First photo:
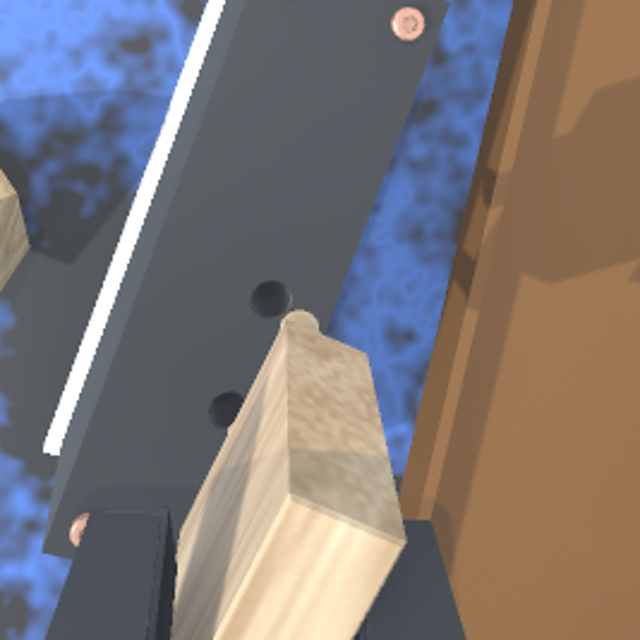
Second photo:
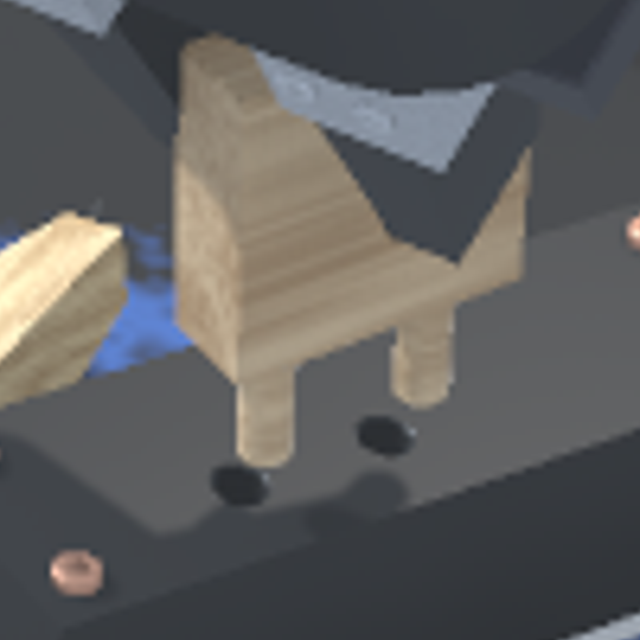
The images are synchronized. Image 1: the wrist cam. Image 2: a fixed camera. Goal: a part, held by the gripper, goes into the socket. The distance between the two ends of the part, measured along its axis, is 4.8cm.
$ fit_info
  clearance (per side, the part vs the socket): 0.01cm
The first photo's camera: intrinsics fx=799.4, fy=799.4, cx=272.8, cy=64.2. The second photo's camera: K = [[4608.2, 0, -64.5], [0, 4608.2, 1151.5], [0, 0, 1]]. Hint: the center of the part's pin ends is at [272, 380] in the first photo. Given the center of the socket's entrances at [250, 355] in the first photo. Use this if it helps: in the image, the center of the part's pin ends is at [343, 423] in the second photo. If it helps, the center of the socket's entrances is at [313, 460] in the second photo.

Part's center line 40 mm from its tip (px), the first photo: [270, 600]
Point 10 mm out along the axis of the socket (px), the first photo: [259, 386]
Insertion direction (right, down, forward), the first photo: [-0.16, -0.09, 0.98]
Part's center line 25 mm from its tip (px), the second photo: [352, 218]
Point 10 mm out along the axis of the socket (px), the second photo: [334, 385]
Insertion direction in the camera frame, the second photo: [-0.14, 0.65, 0.75]
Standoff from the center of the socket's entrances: 6.9 mm
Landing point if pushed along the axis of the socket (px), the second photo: [329, 474]
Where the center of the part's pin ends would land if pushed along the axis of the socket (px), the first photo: [265, 359]

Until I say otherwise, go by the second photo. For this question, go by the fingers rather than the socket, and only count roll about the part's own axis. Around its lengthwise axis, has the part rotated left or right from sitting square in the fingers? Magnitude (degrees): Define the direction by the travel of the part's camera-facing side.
Left, 23 degrees

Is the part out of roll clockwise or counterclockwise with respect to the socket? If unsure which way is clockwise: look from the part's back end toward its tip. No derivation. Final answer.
Clockwise

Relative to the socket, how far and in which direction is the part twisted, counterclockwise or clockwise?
It's twisted 4° clockwise.

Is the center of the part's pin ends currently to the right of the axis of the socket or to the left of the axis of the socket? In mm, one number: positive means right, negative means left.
1.9

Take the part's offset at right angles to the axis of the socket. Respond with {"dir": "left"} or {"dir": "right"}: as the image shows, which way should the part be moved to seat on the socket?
{"dir": "left"}

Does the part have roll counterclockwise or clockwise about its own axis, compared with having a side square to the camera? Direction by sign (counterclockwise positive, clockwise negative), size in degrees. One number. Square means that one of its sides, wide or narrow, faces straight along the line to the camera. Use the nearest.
34

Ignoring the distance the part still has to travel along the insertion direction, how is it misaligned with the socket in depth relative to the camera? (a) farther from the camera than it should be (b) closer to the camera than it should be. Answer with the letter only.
b

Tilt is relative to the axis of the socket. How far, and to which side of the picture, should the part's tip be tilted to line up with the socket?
10° to the left

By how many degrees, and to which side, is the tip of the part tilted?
10° to the right
